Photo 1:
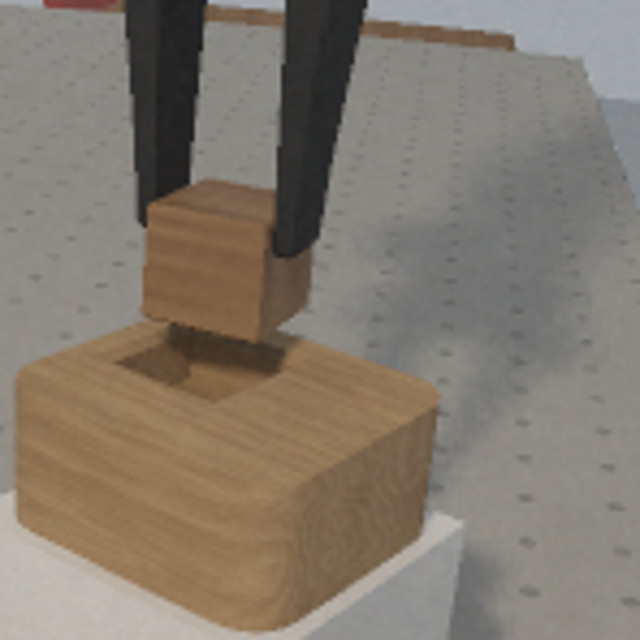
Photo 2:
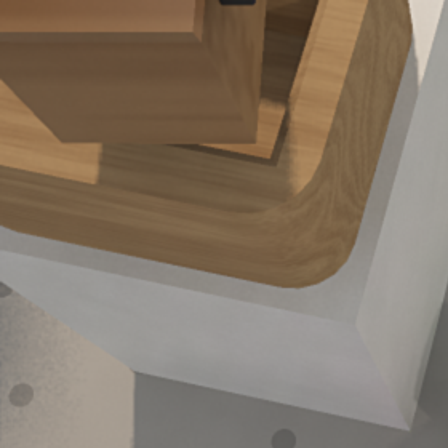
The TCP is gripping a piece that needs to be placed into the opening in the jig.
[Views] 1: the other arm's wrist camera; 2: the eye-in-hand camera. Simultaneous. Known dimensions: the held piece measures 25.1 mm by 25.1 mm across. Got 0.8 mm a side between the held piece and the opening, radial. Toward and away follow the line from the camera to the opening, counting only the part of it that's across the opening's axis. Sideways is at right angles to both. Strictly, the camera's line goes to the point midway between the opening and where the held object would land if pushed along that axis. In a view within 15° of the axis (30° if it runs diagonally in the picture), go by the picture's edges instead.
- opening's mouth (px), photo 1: (202,357)
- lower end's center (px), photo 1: (226,313)
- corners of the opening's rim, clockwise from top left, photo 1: (107,355), (194,322), (297,358), (212,397)
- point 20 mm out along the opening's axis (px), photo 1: (209,263)
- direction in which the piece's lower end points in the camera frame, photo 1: [-0.07, 0.96, 0.27]
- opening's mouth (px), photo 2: (202,50)
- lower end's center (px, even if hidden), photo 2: (169,60)
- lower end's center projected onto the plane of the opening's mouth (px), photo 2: (188,92)
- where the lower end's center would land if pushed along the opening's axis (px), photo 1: (223,348)

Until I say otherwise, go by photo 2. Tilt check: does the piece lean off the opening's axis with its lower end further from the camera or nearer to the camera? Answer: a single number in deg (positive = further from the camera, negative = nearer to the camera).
+1

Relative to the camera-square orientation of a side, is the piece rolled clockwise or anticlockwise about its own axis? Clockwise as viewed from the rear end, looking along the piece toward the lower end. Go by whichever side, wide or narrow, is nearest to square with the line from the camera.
clockwise

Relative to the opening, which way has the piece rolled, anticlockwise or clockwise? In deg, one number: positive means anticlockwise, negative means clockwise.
+12

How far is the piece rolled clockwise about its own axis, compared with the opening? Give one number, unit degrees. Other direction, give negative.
-12

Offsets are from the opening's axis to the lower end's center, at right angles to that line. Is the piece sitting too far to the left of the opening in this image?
Yes

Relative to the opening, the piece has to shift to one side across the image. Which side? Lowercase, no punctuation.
right

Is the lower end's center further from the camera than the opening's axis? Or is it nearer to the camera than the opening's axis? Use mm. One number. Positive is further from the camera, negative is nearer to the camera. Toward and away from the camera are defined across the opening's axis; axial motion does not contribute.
-5.0
